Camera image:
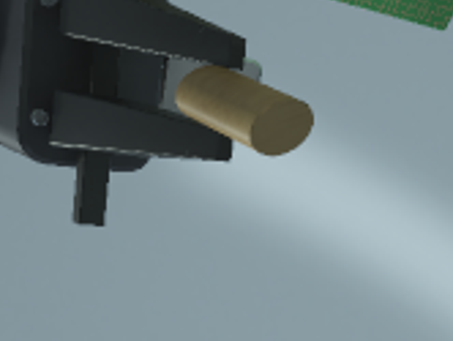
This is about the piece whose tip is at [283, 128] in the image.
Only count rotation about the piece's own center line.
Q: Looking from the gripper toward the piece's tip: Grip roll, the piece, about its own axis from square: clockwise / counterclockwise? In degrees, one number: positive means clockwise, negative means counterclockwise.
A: 26

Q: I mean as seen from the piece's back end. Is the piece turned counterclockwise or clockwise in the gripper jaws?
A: clockwise

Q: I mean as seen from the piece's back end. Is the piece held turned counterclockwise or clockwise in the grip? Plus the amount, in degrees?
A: clockwise, 26°

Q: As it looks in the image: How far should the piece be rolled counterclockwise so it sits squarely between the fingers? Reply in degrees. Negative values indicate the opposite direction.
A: -26
